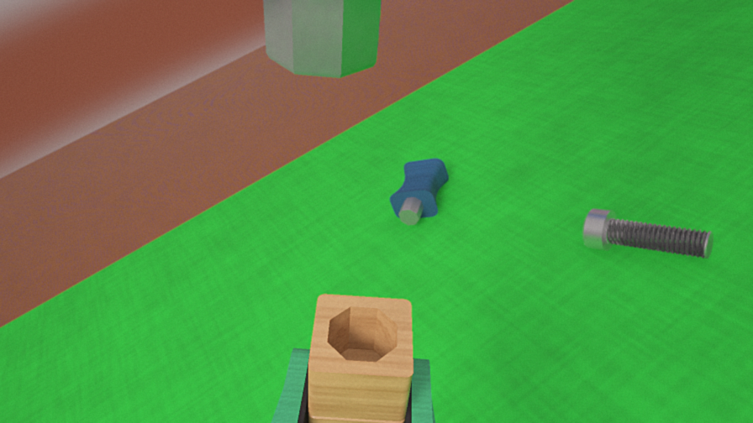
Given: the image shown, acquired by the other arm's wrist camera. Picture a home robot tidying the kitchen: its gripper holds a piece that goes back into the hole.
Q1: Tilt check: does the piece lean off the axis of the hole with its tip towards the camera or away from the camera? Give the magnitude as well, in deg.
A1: 1° away
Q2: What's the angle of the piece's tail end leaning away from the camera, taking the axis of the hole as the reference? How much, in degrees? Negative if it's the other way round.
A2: -1
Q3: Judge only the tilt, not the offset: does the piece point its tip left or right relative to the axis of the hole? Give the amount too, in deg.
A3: 0°
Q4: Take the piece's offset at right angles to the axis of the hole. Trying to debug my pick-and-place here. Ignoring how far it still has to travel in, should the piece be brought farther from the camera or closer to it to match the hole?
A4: Farther
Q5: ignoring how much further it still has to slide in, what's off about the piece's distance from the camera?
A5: it's too close
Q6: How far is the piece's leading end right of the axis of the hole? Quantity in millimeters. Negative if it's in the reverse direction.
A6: -9
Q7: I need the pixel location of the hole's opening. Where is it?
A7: (362, 333)
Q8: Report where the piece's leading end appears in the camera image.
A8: (323, 53)
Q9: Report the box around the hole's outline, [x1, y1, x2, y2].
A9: [327, 306, 397, 361]
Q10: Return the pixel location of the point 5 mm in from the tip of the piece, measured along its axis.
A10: (324, 18)
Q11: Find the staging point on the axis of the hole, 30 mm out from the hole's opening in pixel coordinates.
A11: (371, 229)
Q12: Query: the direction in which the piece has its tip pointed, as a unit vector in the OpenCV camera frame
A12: [-0.07, 0.77, 0.63]
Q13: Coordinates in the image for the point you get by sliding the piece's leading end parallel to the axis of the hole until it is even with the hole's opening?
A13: (320, 354)
